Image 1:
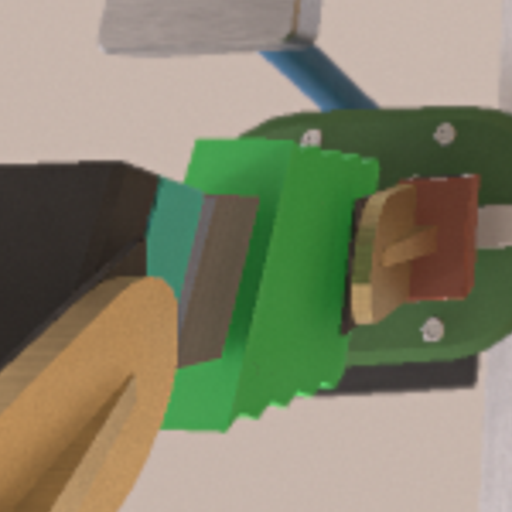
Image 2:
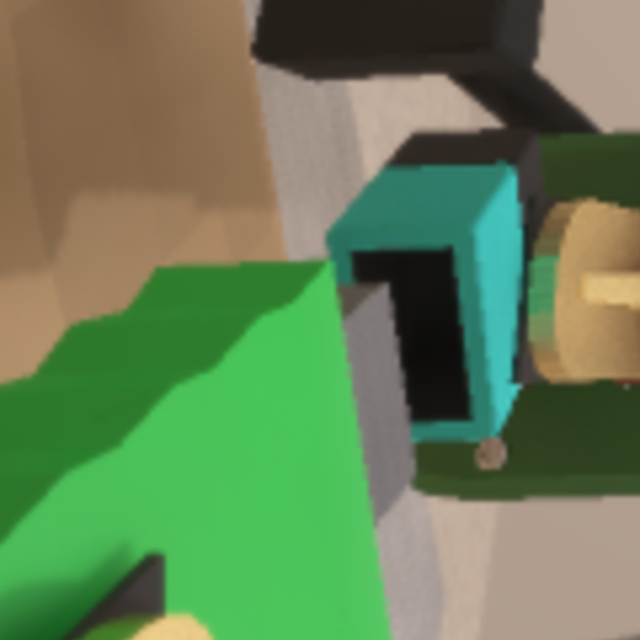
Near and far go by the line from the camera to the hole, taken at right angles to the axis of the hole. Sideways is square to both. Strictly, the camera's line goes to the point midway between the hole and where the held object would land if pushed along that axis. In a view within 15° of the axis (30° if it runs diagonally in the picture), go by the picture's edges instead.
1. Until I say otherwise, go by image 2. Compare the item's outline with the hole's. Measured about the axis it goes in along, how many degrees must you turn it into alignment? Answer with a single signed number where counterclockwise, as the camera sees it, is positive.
-4 degrees
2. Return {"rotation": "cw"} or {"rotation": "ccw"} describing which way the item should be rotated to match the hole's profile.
{"rotation": "cw"}
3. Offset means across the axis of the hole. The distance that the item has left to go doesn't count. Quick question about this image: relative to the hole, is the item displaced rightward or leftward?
It's displaced leftward.
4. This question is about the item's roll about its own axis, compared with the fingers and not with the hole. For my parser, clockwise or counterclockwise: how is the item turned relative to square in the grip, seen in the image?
counterclockwise
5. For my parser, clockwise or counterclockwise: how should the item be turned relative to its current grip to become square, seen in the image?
clockwise
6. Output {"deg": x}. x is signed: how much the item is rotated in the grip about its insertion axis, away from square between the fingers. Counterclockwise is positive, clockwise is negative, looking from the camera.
{"deg": 4}
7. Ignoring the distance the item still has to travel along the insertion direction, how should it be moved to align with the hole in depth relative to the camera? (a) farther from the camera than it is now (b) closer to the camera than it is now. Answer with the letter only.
a
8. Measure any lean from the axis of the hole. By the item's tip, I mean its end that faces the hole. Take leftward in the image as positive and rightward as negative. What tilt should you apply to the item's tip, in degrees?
9°
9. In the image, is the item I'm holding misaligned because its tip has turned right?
Yes
